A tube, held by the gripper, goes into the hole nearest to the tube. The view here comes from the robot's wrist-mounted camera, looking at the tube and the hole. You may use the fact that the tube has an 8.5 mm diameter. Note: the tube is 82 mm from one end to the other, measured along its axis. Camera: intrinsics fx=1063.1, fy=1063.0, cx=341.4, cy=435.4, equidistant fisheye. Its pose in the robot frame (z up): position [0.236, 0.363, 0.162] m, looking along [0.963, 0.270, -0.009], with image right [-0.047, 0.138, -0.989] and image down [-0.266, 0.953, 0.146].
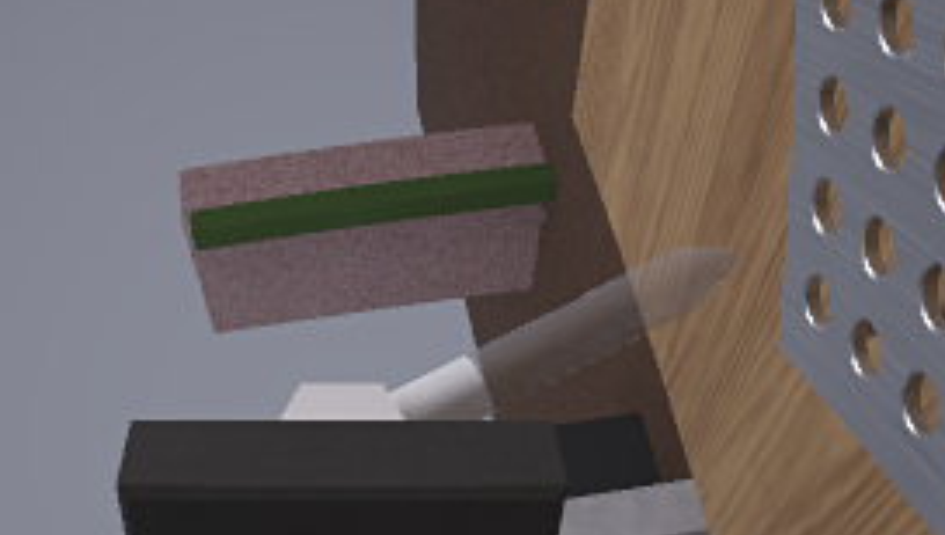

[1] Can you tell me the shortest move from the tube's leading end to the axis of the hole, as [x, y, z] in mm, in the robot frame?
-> [0.4, 1.4, 0.0]
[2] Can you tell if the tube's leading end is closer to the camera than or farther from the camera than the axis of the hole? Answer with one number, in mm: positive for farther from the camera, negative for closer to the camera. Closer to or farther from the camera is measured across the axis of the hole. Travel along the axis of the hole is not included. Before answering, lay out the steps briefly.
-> Leading end at (732, 254), hole at (877, 248)
Gap along the axis ≈ 24.4 mm
Pushed straight in, it lands at (878, 239)
Its miss has a component of 2.0 px closer to the camera
Scale that way ≈ 3.29 px/mm
Offset = 2.0 / 3.29 = 0.6 mm
So: -0.6
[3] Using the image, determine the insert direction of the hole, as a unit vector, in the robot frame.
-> [0.00, 0.00, -1.00]
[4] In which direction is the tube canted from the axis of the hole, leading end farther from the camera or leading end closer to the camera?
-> farther
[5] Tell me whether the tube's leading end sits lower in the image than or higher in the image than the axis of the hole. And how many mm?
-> higher, 1.3 mm
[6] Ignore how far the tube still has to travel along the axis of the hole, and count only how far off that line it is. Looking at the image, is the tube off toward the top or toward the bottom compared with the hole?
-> It's off toward the top of the image.
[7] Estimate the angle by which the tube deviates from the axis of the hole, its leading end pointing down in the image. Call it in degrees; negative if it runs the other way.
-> -18
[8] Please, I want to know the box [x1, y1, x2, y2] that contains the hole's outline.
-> [862, 217, 893, 279]
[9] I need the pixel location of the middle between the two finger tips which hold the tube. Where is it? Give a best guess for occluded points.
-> (341, 441)
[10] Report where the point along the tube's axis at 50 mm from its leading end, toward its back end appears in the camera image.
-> (419, 414)
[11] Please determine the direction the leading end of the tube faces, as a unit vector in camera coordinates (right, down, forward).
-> [0.89, -0.45, 0.03]
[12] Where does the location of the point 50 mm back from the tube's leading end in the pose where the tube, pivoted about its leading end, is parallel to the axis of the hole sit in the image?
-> (381, 299)
